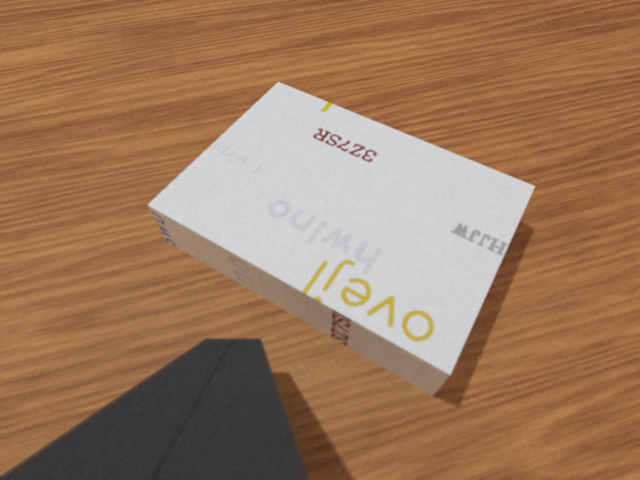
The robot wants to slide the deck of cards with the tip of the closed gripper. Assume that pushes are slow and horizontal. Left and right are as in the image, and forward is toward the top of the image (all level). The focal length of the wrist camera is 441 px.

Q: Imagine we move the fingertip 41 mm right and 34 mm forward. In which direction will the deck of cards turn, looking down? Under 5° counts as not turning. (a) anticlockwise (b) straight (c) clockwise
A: a

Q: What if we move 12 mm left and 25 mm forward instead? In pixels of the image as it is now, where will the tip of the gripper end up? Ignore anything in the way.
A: [197, 269]

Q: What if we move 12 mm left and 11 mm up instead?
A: [168, 349]
